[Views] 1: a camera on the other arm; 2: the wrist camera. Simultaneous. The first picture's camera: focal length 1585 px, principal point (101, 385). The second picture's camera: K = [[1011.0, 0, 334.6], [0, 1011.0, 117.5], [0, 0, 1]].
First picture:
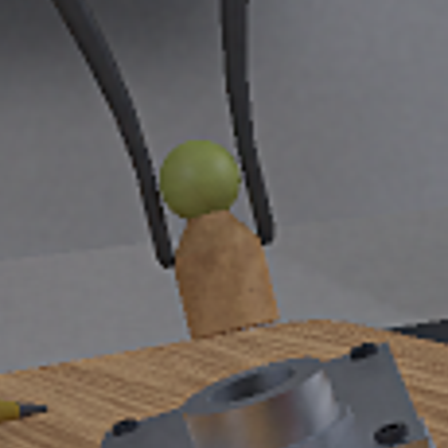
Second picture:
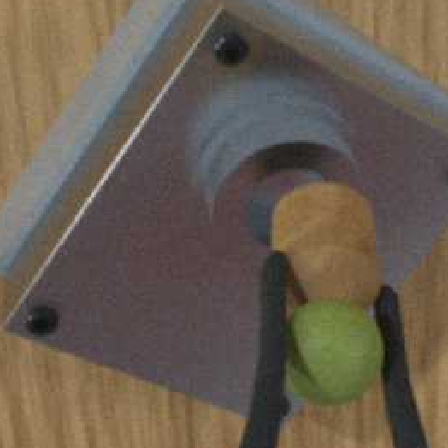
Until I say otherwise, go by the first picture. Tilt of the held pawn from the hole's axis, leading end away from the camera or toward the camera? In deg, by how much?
11° toward
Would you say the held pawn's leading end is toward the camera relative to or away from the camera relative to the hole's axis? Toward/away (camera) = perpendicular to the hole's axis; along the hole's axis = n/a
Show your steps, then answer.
The first picture: leading end at (235, 331), hole at (251, 385)
The second picture: leading end at (322, 219), hole at (291, 209)
Let g be the gap along the axis, d the offset away from the first picture's camera, and s the offset to the right in the first picture
s ≈ 0.5 mm
In the first picture it looks 10.1 mm out along the axis: 0.97 g + 0.23 d = 10.1
In the second picture it looks 4.2 mm across the axis (right is positive): -0.73 d - 0.69 s = 4.2
Solving: g = 11.9 mm, d = -6.2 mm
=> Toward
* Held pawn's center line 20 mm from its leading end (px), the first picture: (209, 221)
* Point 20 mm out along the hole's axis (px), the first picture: (217, 283)
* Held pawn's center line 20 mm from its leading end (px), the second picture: (328, 311)
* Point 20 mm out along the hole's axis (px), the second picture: (315, 280)
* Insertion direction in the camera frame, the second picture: [-0.23, -0.47, 0.85]
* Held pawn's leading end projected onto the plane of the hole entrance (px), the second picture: (307, 180)
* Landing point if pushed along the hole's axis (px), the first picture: (256, 392)
